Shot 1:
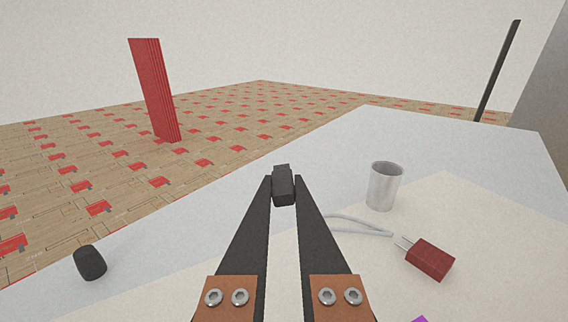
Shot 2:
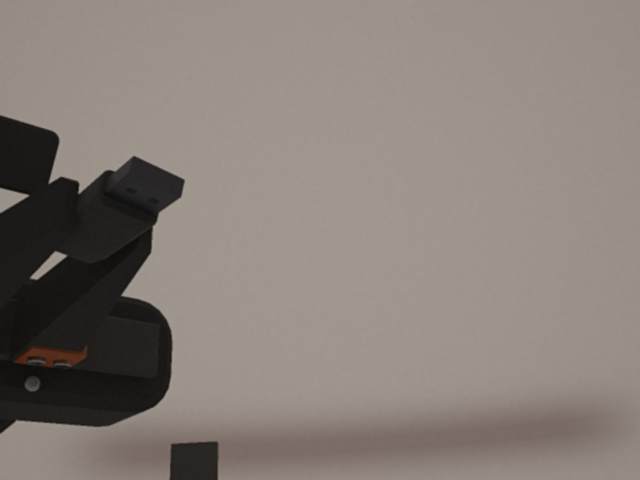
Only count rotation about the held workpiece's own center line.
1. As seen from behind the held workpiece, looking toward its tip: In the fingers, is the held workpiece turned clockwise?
no
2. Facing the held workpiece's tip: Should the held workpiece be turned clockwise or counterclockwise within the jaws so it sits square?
counterclockwise
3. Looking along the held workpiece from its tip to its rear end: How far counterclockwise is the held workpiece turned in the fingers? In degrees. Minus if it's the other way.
-8.4
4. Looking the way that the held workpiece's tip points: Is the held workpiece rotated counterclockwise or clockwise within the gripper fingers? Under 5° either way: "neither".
counterclockwise
